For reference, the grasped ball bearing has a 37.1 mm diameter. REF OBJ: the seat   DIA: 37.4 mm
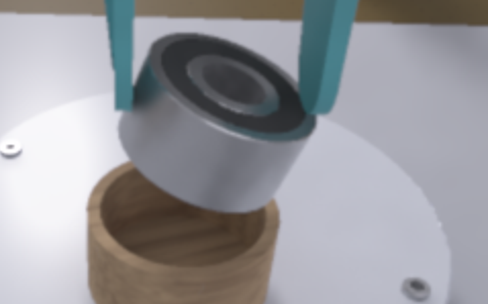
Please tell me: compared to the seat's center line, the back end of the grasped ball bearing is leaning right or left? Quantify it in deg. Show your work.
Leading end at (198, 151)
10 mm back along its center line: (217, 115)
If it were straight, that would be at (202, 112)
The difference has a component of 15.3 px right
At about 4.85 px/mm, that's 15.3 / 4.85 = 3.2 mm
Its back end leans asin(3.2 / 10) = 19° that way, so its leading end points left
Answer: Right, 19°
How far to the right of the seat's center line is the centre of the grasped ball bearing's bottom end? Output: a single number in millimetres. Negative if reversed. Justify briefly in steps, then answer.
Leading end at (198, 151), seat at (182, 209)
Gap along the axis ≈ 14.3 mm
Pushed straight in, it lands at (194, 203)
Its miss has a component of 10.9 px right
Scale that way ≈ 4.45 px/mm
Offset = 10.9 / 4.45 = 2.4 mm
Answer: 2.4
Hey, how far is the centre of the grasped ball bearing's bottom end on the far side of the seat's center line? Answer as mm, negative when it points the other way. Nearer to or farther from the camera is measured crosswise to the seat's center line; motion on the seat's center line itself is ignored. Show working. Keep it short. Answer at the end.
Leading end at (198, 151), seat at (182, 209)
Gap along the axis ≈ 14.3 mm
Pushed straight in, it lands at (194, 203)
Its miss has a component of 7.1 px to the far side
Scale that way ≈ 2.82 px/mm
Offset = 7.1 / 2.82 = 2.5 mm
Answer: 2.5
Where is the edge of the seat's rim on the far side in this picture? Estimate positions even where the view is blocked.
(187, 160)
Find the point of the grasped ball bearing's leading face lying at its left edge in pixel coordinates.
(118, 122)
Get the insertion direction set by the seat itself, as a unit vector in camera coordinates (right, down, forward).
[-0.01, 0.78, 0.63]
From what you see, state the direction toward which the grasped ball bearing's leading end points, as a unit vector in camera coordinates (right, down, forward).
[-0.32, 0.72, 0.61]
